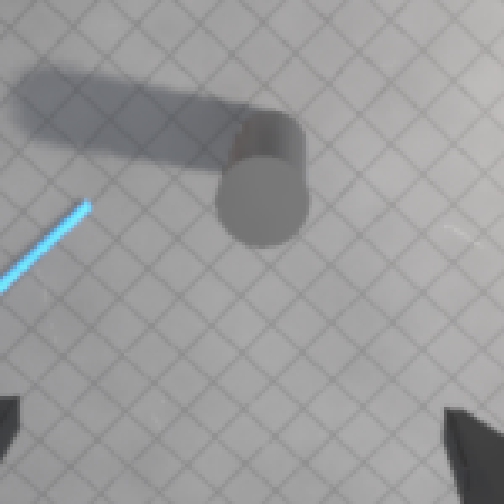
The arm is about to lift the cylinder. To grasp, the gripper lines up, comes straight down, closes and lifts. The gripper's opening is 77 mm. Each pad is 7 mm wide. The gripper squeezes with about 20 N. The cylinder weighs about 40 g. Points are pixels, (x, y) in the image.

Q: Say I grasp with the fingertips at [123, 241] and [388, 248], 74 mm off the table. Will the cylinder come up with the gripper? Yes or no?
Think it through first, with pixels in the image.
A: Way in: clear.
The fingers overlap it by 5 mm from their tips.
They meet a corner or a slope.
That's too steep for friction to hold.
Answer: No
